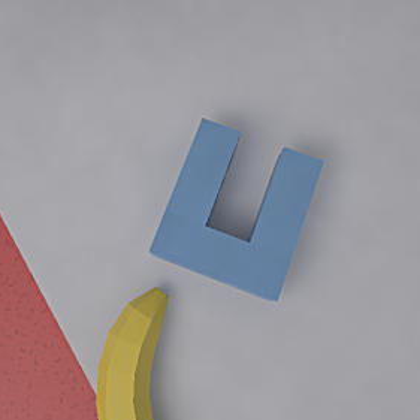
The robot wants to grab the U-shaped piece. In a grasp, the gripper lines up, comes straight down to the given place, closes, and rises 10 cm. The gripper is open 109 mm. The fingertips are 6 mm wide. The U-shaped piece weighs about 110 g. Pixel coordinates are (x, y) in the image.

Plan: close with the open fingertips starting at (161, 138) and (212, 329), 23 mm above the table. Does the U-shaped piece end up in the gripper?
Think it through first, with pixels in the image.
Way in: clear.
The fingers overlap it by 5 mm from their tips.
They meet a corner or a slope.
That's too steep for friction to hold.
Answer: No.
